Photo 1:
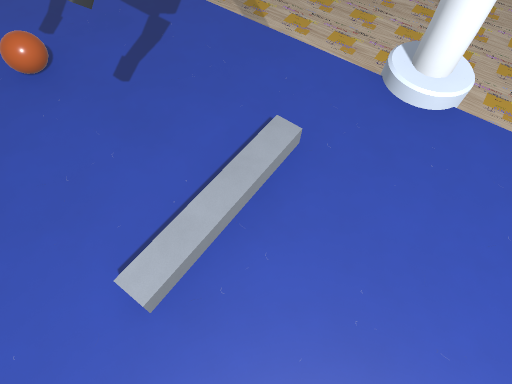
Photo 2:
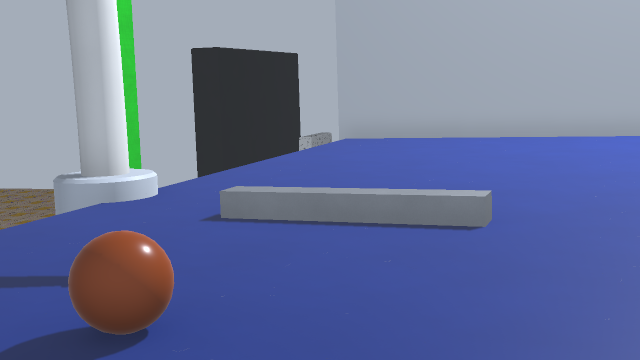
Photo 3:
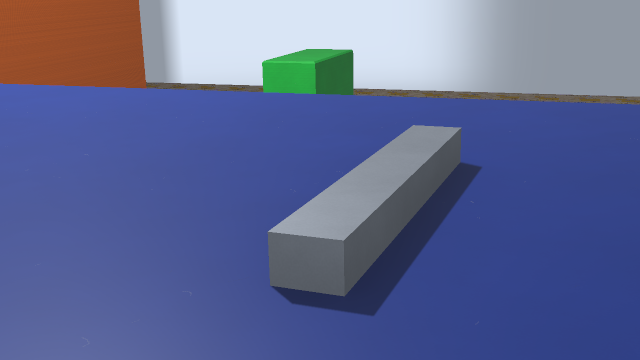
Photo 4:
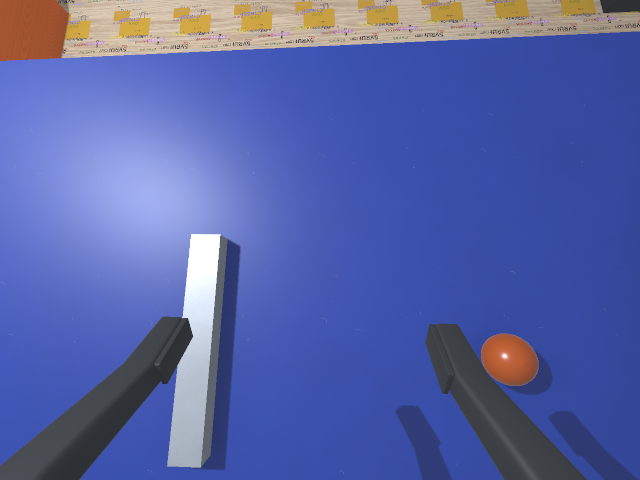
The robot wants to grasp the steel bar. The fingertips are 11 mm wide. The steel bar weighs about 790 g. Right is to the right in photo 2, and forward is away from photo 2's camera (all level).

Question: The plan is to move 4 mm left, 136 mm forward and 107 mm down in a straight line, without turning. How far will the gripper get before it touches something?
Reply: All the way
